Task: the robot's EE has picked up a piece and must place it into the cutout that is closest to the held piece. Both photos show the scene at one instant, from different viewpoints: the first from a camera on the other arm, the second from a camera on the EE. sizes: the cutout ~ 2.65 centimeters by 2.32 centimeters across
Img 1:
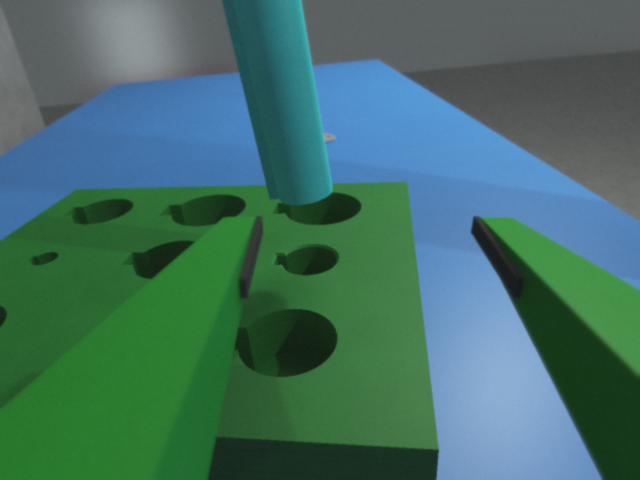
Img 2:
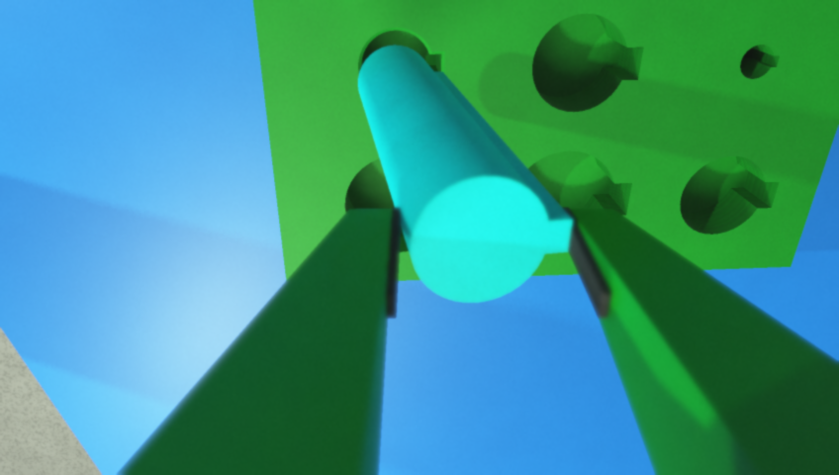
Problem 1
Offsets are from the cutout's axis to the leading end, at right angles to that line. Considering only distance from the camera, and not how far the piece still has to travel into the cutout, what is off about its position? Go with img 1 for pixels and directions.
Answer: It is too close to the camera
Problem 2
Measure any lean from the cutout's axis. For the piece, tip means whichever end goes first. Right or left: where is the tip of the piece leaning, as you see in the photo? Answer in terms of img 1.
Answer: right
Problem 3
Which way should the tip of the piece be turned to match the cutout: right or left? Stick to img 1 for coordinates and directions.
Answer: Left
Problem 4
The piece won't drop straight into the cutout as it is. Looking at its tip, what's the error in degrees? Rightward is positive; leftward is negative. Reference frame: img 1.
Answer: +5°
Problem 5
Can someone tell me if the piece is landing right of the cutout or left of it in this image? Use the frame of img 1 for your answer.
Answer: It's landing right of it.
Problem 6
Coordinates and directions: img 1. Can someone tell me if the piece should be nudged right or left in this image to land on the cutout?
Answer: It should be nudged left.
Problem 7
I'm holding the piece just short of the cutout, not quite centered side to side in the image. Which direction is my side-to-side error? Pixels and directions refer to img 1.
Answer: Rightward.
